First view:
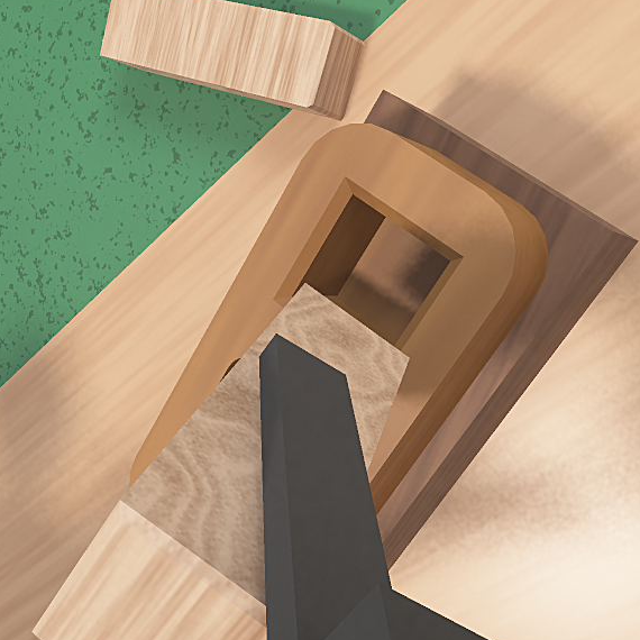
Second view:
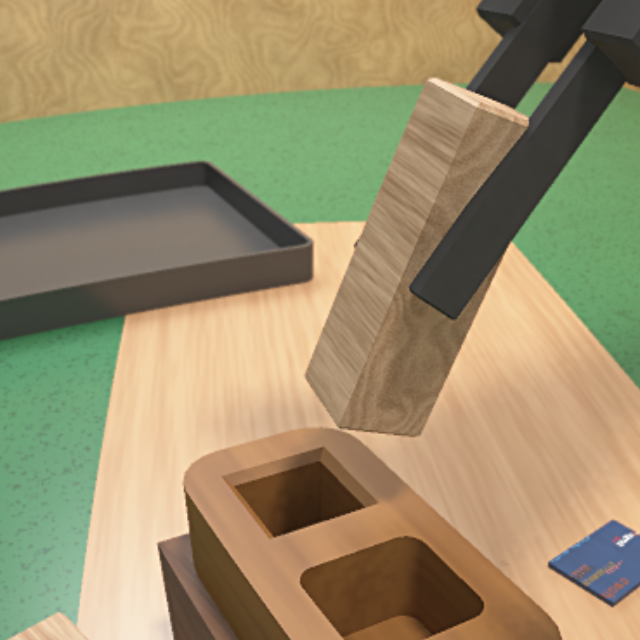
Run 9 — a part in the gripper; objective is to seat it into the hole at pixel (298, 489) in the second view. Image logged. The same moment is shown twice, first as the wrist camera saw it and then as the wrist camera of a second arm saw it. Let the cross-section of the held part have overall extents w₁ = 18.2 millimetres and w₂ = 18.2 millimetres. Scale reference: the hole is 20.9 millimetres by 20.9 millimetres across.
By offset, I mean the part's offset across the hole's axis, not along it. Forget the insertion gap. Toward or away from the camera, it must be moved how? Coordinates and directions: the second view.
Away from the camera
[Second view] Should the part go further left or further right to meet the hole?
left
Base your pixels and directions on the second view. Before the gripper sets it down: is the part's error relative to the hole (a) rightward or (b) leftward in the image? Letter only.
a
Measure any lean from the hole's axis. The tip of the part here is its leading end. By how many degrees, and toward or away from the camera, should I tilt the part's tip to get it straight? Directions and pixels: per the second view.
3 degrees, away from the camera.
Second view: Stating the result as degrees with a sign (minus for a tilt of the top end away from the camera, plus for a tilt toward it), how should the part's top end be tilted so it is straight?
+3°
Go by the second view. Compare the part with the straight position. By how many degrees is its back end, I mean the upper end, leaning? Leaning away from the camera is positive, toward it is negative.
+3°
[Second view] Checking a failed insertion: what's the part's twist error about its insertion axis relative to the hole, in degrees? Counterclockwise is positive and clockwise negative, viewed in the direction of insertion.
-5°
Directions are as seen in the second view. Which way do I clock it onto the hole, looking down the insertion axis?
Counterclockwise
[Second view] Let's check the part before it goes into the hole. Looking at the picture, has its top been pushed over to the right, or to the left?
Right
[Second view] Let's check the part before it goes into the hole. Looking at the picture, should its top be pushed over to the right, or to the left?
Left
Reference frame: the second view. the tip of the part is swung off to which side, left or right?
left
